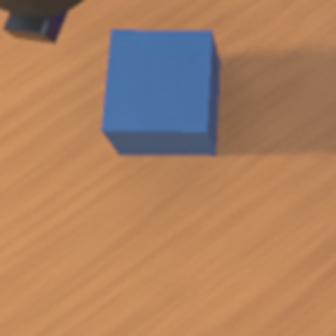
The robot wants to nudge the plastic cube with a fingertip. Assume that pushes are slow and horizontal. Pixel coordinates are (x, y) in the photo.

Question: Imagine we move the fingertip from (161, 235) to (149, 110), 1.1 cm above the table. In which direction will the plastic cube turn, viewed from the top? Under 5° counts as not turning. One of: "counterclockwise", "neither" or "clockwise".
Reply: clockwise

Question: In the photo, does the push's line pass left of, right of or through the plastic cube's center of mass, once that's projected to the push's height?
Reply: Left of it

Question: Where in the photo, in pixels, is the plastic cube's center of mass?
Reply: (164, 94)

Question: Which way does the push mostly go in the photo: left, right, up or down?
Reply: up
